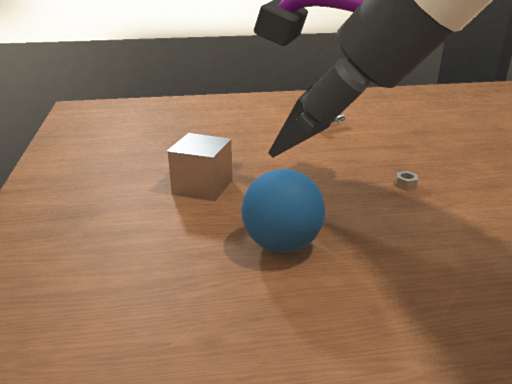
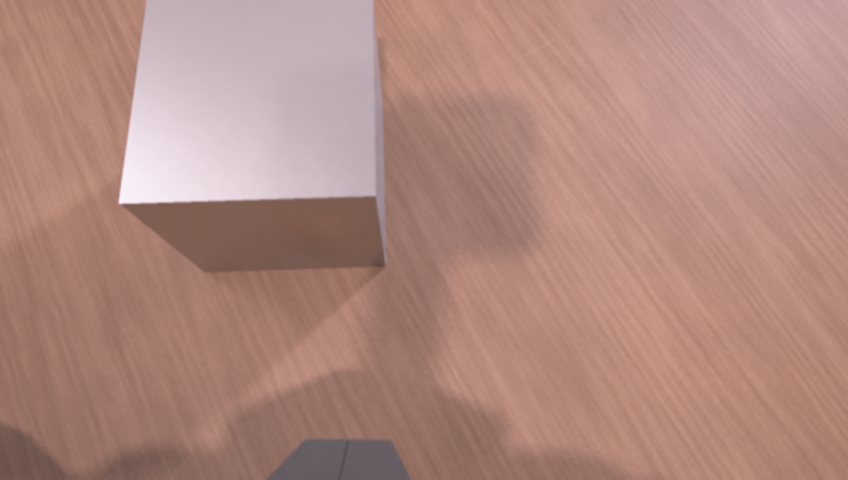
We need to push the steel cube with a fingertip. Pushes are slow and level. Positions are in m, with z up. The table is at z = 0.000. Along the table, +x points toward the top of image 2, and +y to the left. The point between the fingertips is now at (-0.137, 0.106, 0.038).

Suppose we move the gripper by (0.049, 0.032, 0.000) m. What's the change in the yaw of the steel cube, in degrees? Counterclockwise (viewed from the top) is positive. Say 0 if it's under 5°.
-15
